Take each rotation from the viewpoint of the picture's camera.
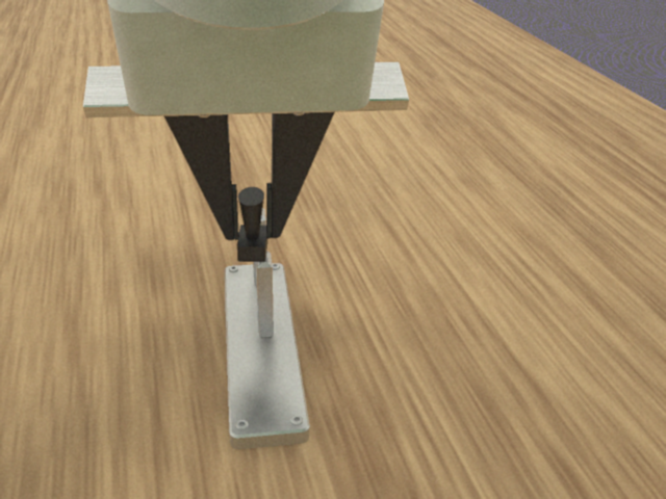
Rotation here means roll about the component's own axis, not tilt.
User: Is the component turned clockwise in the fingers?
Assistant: yes

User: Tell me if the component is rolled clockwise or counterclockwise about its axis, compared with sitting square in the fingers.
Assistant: clockwise

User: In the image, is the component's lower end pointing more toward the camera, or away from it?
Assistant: away
